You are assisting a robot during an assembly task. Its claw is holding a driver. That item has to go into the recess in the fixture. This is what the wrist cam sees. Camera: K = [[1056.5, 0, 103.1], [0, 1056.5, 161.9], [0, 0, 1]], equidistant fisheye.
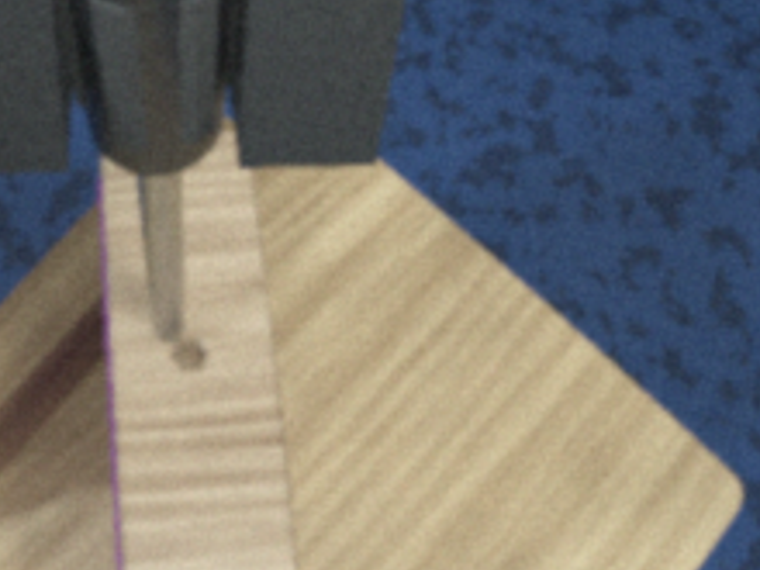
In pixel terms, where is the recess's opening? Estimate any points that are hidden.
[190, 353]

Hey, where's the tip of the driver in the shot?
[168, 331]

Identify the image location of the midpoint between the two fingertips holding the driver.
[151, 107]

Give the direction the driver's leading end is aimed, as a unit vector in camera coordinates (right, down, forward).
[0.07, 0.44, 0.89]

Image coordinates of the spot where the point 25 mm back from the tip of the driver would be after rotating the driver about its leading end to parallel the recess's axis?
[170, 275]

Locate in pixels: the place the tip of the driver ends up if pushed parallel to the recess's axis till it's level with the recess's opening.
[168, 331]

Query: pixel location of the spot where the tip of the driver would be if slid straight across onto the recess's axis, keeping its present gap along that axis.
[190, 352]

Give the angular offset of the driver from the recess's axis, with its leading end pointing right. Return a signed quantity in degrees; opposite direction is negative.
1.4

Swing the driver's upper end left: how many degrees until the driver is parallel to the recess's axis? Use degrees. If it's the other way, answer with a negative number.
-1.4

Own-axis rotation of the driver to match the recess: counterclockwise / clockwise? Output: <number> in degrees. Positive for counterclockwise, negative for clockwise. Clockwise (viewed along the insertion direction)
2.8

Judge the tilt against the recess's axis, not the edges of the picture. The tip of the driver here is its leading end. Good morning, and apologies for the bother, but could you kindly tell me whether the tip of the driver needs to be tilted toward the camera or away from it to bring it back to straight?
Toward

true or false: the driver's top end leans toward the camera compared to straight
true

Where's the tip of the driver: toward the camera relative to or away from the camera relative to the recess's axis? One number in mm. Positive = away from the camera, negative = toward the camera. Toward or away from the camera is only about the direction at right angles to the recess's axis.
4.0

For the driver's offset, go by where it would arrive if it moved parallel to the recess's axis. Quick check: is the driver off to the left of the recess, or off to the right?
It's off to the left.

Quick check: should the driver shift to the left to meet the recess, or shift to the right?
It should shift to the right.
